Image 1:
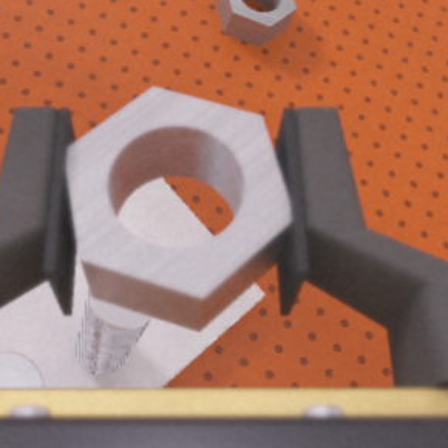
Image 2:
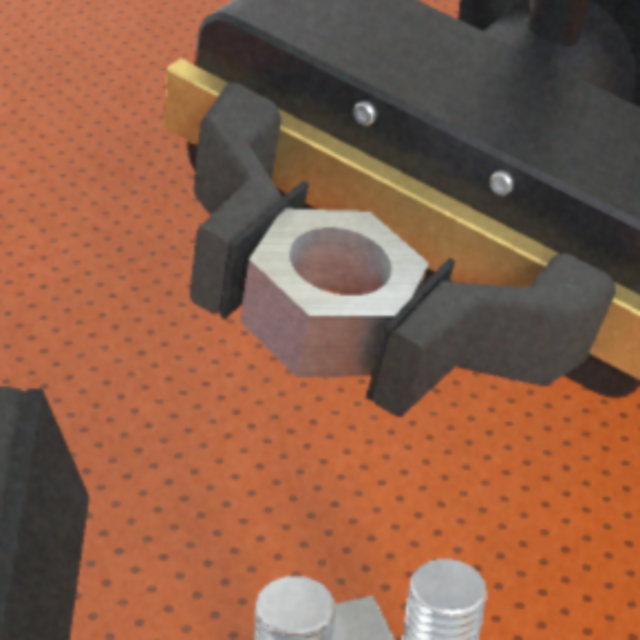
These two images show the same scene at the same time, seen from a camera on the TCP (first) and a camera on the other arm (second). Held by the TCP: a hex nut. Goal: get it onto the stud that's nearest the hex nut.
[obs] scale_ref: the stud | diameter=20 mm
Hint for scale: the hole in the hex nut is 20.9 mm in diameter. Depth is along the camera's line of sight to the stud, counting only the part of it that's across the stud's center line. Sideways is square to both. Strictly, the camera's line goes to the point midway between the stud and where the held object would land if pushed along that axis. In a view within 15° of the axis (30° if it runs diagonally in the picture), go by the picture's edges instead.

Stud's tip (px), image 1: (124, 294)
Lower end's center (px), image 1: (176, 229)
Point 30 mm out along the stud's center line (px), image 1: (139, 260)
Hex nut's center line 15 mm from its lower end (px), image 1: (176, 189)
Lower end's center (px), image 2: (326, 323)
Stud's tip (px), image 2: (295, 602)
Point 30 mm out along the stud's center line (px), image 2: (299, 512)
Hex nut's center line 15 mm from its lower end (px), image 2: (339, 268)
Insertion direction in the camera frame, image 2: [-0.08, 0.75, 0.65]
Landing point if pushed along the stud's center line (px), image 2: (313, 578)
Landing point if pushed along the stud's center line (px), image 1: (125, 328)

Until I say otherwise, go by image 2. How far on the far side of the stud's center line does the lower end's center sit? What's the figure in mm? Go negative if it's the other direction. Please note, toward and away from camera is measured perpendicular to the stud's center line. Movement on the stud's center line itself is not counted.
8.5

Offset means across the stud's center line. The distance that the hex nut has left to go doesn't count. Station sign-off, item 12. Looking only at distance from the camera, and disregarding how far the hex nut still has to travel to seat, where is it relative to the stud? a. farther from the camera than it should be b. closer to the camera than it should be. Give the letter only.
a

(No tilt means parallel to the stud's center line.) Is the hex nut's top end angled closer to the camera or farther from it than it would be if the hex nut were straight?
It's angled closer to the camera.

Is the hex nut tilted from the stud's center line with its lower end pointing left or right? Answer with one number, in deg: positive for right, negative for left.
-7

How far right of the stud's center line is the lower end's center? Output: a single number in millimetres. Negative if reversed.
4.2

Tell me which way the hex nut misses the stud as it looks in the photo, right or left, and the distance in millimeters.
Right, 4.2 millimeters
